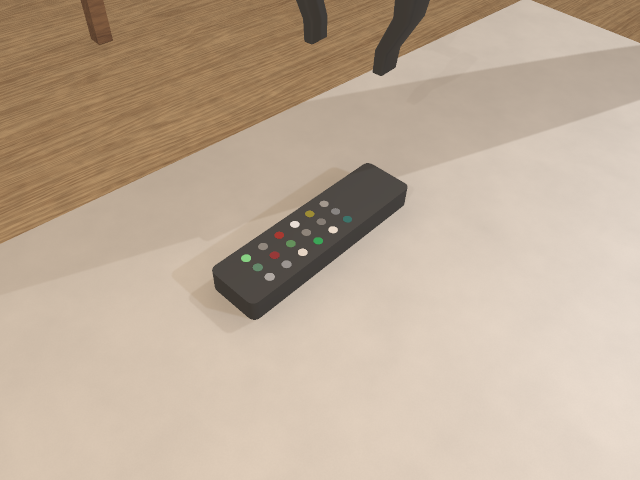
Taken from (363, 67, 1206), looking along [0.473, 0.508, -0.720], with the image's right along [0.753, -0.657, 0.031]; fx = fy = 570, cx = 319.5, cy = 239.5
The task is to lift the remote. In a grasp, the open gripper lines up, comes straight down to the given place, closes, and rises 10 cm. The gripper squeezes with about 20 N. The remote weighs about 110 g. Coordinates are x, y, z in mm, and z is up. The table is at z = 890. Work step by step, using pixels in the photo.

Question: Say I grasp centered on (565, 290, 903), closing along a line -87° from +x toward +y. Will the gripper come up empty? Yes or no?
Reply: Open fingertips: (287, 210) and (344, 254)
Their height above the table: 13 mm
Way in: clear.
The fingers overlap it by 5 mm from their tips.
Width at the pads: 45 mm
Once gripped, the pads press on it head-on.
Weight: about 110 g
Center of mass: (317, 233), 4 mm horizontally from the middle of where it's gripped
The pads can hold that.
Answer: No
